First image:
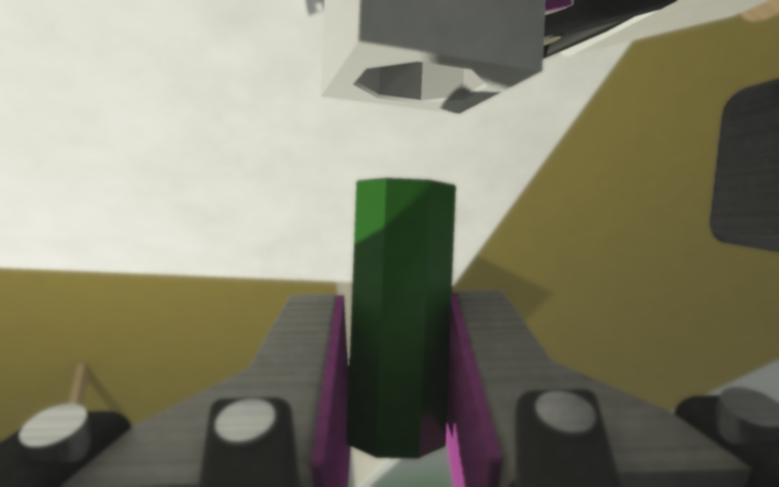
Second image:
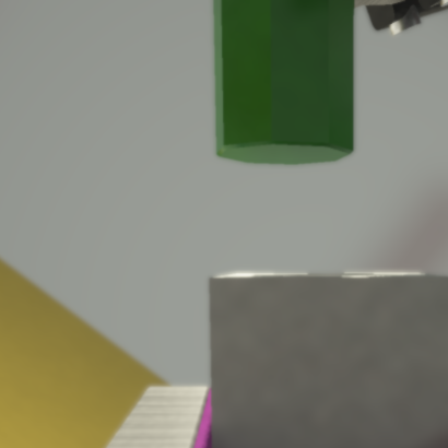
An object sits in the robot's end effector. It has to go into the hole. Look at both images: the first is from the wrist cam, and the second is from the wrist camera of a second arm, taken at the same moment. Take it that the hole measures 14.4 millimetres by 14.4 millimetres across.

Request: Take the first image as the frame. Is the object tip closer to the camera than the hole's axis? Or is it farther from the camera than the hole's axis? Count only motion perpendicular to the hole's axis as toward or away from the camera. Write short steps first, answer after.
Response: The first image: leading end at [405, 183], hole at [419, 85]
The second image: leading end at [284, 155], hole at [328, 274]
Let g be the gap along the axis, d the offset away from the first image's camera, and s the offset to the right in the first image
s ≈ -1.3 mm
In the first image it looks 12.2 mm out along the axis: 0.96 g + 0.29 d = 12.2
In the second image it looks -4.3 mm across the axis (right is positive): -0.93 d + 0.36 s = -4.3
Solving: g = 11.5 mm, d = 4.1 mm
Answer: Farther
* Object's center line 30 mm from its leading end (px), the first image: [395, 415]
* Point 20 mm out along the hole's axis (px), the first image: [413, 250]
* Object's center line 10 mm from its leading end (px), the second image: [283, 48]
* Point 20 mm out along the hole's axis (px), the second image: [328, 65]
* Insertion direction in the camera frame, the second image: [0.00, 1.00, 0.10]
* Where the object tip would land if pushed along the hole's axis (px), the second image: [285, 274]
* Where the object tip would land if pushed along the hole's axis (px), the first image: [408, 94]
